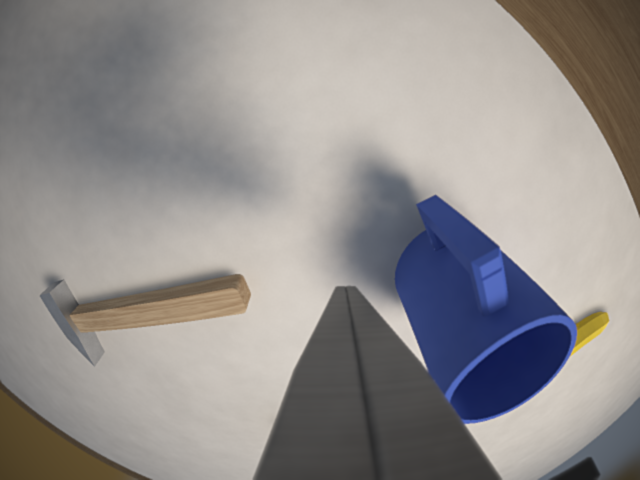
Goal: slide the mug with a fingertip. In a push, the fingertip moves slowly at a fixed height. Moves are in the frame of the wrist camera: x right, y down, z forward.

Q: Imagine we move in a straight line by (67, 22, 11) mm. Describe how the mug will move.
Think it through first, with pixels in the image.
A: The push goes from (345, 291) to (480, 326).
In the image, it goes mostly right.
The center of mass is at (468, 300). Projected to the push's height, it's at (488, 329).
The push's line passes through the center of mass.
Pushing right, through the center of mass, slides it with almost no turn.
Answer: It slides along with almost no turn.

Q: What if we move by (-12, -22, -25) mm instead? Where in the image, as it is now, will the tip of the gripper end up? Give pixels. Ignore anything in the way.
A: (311, 231)

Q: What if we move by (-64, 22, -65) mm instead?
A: (87, 415)
